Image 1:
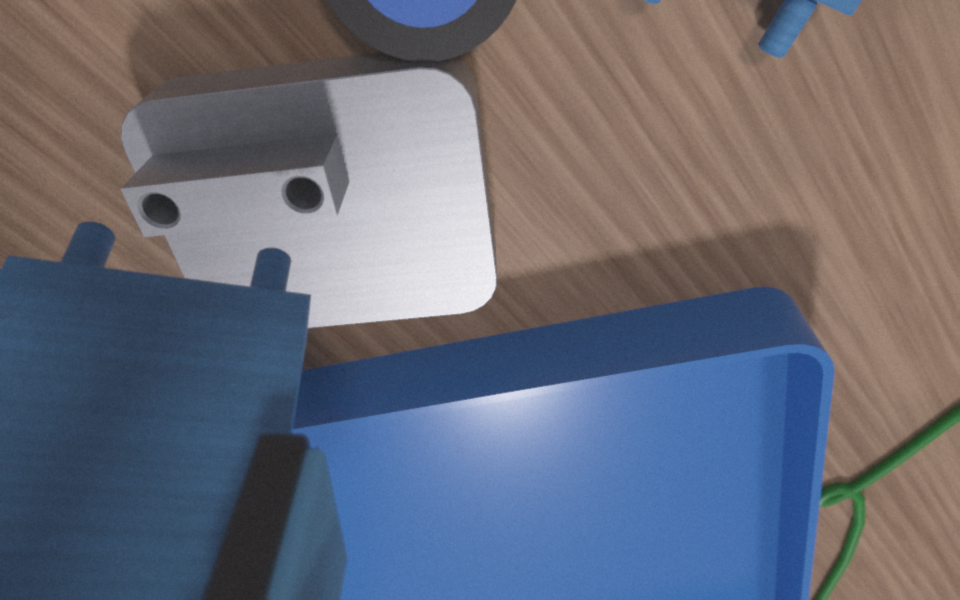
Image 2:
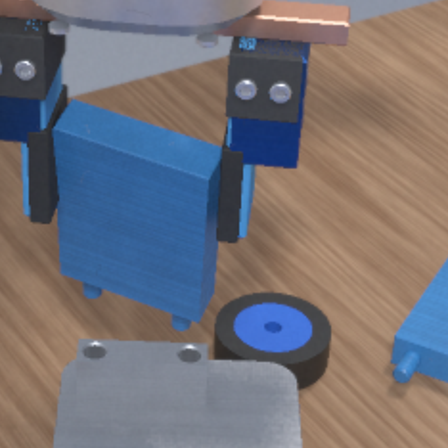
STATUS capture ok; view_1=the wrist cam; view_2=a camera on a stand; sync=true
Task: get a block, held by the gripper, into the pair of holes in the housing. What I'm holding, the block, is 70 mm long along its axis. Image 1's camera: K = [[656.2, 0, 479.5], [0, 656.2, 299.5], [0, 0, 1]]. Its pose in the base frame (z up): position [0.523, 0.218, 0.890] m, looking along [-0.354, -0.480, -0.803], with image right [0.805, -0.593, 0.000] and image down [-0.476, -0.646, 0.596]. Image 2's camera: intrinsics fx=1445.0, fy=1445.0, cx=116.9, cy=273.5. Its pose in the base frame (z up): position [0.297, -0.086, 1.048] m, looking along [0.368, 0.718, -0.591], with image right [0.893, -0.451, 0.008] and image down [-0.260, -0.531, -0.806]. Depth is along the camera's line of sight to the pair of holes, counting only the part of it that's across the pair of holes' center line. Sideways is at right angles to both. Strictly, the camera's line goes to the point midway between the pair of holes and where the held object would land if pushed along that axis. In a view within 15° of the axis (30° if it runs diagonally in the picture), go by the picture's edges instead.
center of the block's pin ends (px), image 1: (188, 244)
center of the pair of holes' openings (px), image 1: (230, 202)
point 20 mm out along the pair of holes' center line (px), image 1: (192, 262)
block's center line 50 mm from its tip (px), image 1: (88, 555)
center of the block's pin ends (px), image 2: (136, 308)
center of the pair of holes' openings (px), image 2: (142, 352)
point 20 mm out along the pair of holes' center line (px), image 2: (143, 297)
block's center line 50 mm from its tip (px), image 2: (138, 191)
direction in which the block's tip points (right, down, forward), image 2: [0.00, 0.62, 0.79]
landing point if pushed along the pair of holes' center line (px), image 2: (135, 350)
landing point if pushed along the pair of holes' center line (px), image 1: (218, 199)
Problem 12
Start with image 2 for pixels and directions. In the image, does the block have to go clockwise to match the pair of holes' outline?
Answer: No.
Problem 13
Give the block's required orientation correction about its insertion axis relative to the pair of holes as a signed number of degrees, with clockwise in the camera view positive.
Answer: -21°
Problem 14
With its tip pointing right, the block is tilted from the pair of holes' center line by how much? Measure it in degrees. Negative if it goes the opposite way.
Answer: 0
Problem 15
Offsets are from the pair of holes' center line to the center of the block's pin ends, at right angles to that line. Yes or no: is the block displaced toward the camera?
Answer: No
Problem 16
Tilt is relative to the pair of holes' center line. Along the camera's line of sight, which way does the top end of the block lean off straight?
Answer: Toward the camera
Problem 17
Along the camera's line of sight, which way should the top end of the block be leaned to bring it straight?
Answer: Away from the camera
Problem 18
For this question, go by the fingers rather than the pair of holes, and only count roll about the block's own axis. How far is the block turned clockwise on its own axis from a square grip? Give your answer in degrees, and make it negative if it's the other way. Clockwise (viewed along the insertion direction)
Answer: 15
